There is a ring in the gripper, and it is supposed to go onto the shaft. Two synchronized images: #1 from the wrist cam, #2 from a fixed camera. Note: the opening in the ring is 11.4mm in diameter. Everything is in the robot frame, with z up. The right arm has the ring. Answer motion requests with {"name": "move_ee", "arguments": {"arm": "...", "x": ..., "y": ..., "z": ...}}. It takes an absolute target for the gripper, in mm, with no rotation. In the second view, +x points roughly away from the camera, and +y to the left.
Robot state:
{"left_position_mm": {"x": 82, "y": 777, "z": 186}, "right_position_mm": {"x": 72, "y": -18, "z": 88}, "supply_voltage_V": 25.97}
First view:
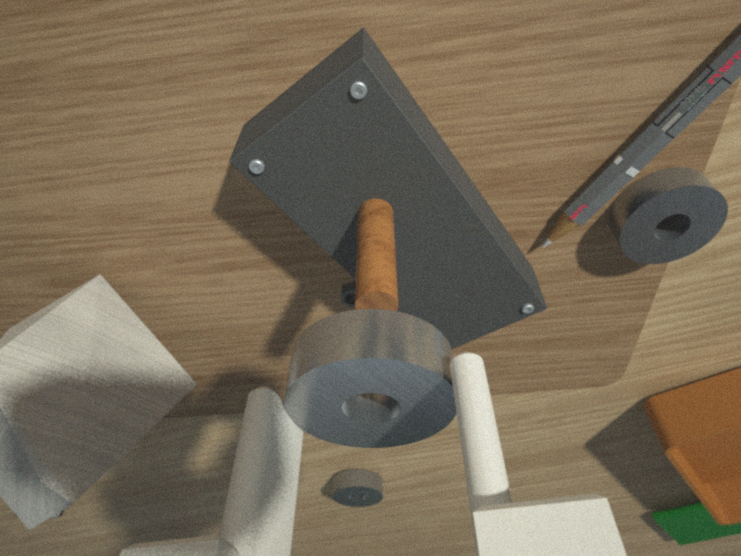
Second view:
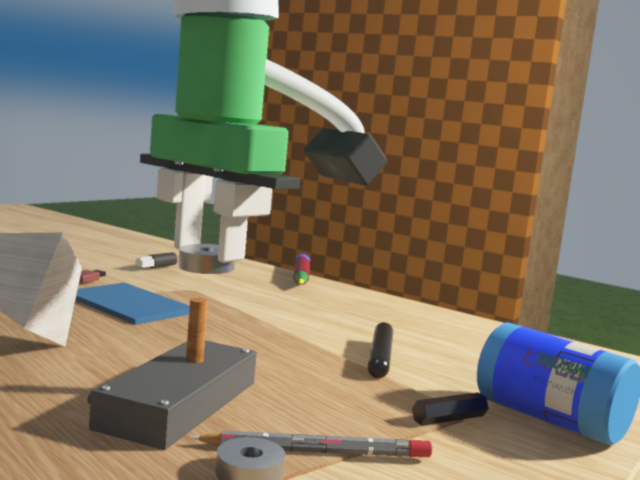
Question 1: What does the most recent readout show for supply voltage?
25.97 V
